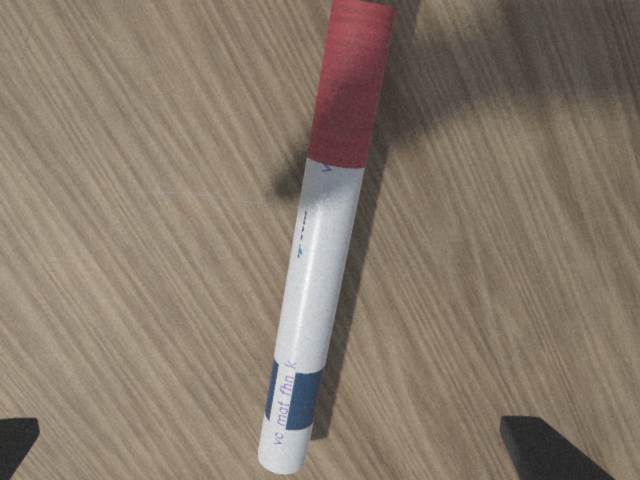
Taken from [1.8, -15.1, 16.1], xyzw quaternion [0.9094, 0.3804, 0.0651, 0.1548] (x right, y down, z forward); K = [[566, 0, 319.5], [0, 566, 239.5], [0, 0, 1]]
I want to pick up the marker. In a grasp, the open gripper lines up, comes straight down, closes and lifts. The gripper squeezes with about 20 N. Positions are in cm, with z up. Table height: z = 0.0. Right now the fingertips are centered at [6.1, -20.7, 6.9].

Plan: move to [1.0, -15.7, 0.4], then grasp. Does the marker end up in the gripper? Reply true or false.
true

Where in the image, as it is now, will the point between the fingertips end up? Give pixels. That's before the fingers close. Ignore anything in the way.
[280, 32]

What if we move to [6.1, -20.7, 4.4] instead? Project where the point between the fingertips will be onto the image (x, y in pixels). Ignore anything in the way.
[278, 355]
